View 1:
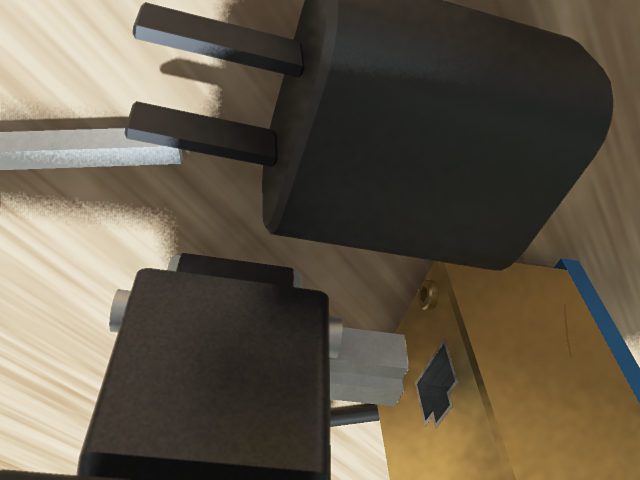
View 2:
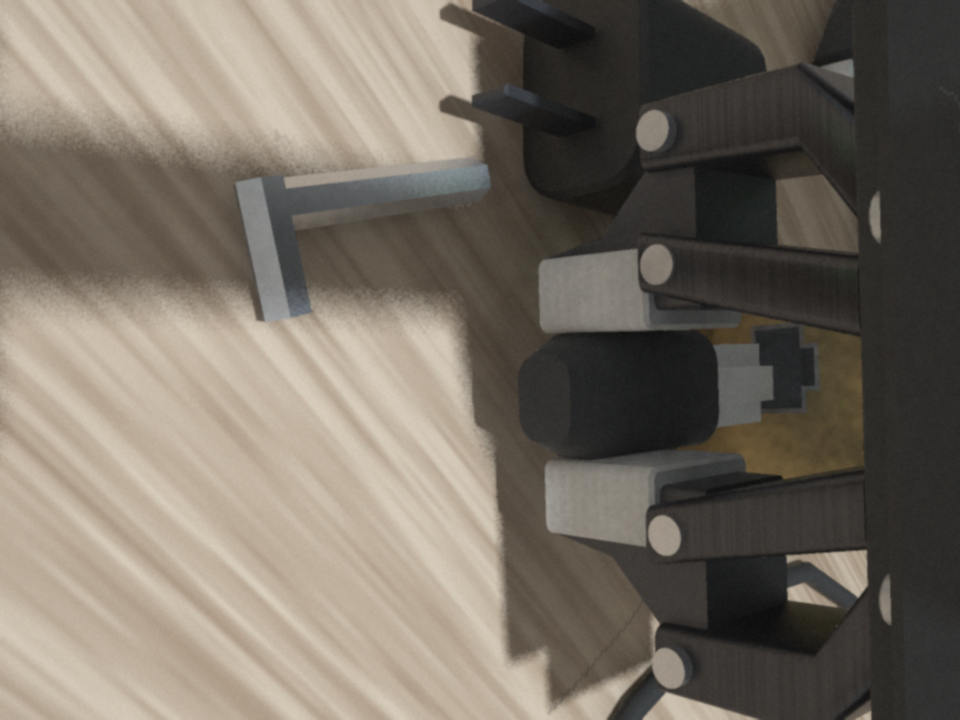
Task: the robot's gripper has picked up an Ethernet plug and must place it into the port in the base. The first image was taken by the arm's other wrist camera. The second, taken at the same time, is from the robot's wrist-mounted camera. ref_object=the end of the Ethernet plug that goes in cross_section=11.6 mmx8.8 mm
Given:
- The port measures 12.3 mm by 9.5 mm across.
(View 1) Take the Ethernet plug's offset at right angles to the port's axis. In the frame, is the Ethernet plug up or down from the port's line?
It's up from the line in the frame.
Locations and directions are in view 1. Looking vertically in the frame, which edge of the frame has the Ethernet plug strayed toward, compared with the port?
The top edge
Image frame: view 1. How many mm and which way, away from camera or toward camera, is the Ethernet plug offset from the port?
4 mm away from the camera.
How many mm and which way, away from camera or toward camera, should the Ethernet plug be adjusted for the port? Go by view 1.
4 mm toward the camera.
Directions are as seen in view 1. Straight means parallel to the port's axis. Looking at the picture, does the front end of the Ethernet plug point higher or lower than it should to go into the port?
lower
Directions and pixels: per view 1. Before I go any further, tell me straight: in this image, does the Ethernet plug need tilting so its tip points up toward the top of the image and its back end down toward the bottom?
Yes
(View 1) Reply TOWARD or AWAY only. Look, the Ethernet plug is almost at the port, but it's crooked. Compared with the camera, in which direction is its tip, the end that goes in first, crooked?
TOWARD
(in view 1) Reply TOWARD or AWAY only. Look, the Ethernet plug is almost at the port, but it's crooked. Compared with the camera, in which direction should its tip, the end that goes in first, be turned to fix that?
AWAY
